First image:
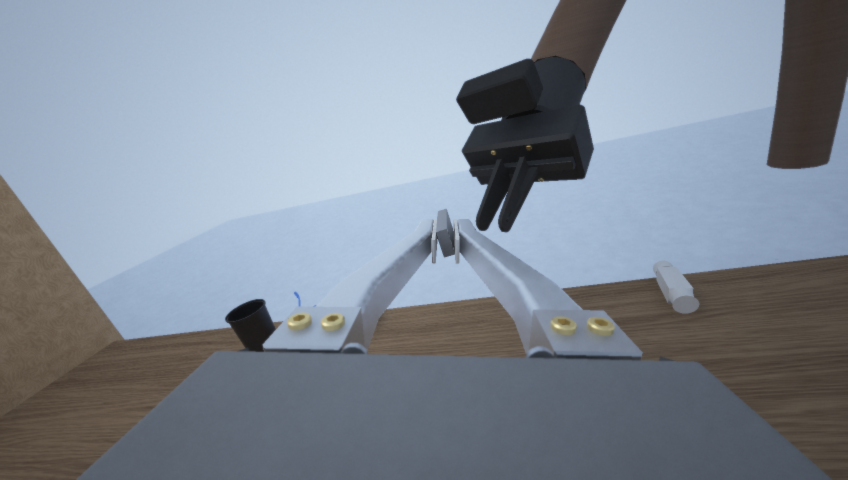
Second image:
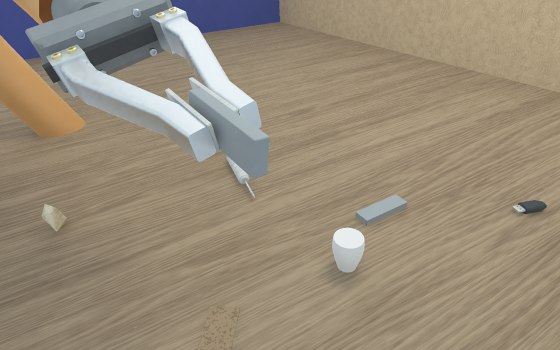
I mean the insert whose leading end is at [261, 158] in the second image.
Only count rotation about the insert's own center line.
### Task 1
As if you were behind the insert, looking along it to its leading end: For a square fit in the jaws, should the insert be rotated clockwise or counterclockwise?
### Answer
Clockwise
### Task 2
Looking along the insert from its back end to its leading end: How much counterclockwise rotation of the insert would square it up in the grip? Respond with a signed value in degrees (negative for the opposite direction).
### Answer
-17
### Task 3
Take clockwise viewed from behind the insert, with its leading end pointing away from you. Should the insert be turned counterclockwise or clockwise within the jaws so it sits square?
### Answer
Clockwise
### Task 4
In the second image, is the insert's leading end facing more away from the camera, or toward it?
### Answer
Toward
